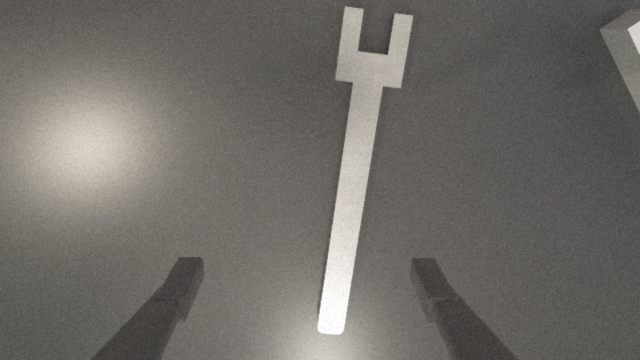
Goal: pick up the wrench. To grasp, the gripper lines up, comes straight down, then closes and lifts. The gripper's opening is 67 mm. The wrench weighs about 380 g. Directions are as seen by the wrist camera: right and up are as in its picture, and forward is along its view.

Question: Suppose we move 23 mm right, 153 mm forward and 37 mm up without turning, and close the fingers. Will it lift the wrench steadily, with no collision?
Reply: Yes
